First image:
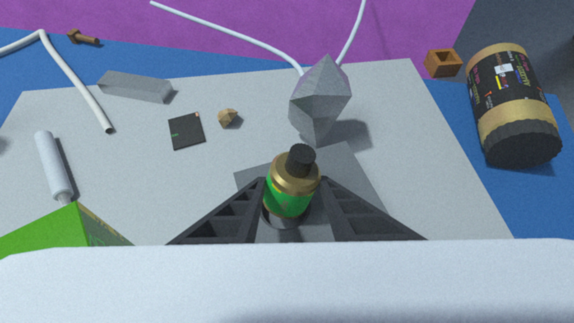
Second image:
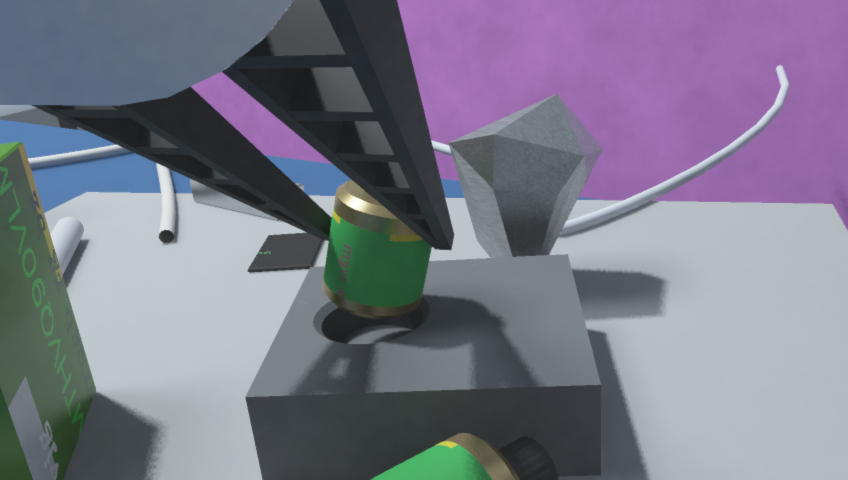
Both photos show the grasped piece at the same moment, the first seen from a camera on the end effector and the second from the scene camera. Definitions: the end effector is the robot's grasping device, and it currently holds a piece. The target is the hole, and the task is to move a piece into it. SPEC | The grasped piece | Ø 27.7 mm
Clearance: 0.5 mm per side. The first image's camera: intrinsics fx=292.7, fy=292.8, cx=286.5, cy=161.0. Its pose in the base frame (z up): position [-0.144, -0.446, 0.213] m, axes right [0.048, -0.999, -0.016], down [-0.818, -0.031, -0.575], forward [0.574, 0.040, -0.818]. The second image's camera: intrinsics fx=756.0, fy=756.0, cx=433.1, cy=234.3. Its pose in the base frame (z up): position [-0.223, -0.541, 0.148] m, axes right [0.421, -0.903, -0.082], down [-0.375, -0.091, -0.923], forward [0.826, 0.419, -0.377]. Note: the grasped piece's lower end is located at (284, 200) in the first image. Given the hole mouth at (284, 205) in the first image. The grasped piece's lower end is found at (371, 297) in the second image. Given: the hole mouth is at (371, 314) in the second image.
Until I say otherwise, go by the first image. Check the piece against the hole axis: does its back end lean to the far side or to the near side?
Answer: far side
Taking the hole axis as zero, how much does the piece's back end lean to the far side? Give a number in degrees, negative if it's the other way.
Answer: +5
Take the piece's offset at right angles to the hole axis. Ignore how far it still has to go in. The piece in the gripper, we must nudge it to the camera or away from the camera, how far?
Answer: To the camera, 1.0 mm.
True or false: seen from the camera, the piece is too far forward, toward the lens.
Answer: False
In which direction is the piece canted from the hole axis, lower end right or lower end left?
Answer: left
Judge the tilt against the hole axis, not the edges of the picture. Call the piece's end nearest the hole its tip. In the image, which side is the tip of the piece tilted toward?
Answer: Left
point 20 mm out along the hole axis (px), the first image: (283, 189)
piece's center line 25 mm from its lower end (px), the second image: (385, 215)
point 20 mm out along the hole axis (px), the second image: (363, 249)
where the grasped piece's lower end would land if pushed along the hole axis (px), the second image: (373, 312)
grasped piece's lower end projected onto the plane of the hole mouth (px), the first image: (284, 204)
